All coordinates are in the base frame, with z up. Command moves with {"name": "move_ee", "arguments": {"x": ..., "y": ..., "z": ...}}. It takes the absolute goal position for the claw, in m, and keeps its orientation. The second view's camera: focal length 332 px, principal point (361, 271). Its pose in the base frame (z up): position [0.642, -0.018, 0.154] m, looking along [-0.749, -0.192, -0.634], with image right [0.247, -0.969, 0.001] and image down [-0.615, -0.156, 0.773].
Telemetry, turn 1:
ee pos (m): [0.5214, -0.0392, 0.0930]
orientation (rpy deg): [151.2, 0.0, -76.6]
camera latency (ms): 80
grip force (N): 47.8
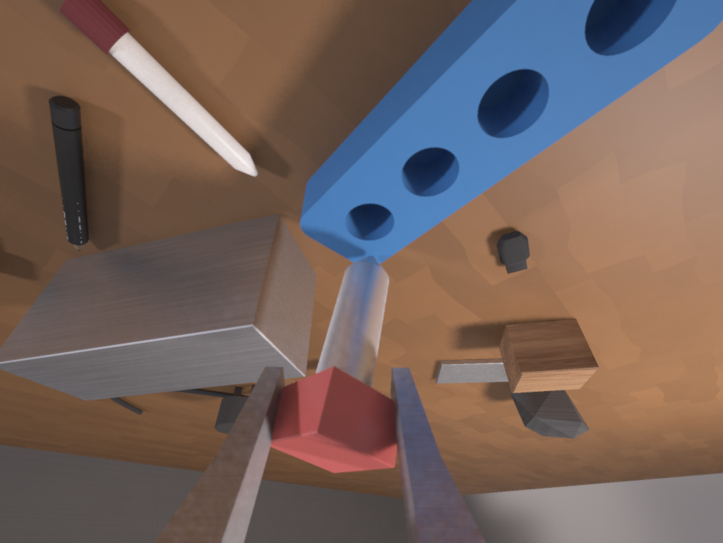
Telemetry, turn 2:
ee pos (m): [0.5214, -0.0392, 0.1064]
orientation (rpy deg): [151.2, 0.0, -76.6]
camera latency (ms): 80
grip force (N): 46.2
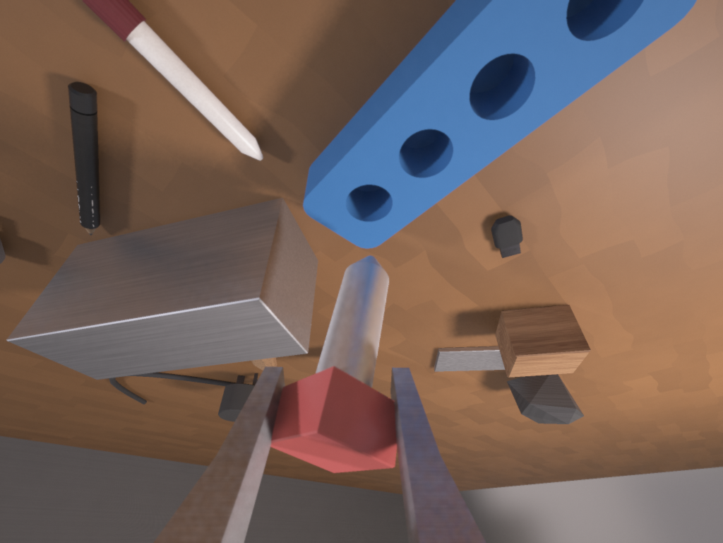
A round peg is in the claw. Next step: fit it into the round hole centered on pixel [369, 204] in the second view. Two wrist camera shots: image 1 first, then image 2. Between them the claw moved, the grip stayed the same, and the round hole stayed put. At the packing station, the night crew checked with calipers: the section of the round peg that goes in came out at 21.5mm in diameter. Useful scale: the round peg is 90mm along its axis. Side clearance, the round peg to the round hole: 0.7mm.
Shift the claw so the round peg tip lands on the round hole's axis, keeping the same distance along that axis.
{"name": "move_ee", "arguments": {"x": 0.5417, "y": -0.0330, "z": 0.1064}}

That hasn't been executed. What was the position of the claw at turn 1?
[0.5214, -0.0392, 0.0930]

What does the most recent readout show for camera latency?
80 ms
